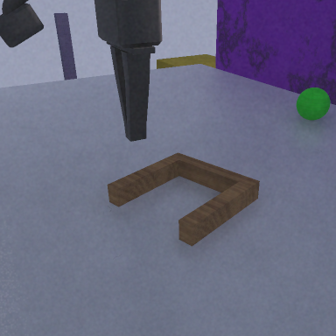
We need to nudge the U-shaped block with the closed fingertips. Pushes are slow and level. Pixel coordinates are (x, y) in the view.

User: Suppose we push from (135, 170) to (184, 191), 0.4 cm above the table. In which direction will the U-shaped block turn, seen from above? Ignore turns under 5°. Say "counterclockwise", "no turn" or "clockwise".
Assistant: no turn
